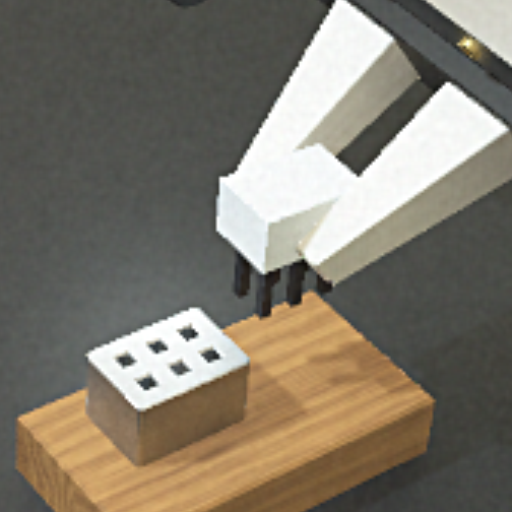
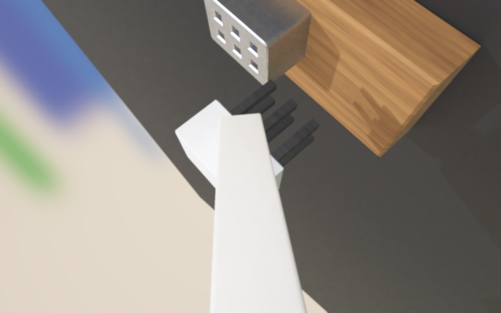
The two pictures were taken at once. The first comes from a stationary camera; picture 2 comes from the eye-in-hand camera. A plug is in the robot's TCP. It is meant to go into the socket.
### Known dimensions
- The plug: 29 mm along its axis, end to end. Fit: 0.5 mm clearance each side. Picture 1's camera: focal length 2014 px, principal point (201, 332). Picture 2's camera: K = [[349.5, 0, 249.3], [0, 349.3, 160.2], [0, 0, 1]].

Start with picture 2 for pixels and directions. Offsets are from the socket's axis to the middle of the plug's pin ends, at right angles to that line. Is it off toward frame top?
No

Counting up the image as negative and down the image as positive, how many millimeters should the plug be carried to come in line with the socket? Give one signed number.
-25.7 mm

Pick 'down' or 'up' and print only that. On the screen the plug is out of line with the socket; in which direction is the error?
down

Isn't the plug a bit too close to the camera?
Yes

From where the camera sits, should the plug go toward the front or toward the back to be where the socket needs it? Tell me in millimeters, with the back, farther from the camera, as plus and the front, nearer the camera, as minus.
+14.2 mm
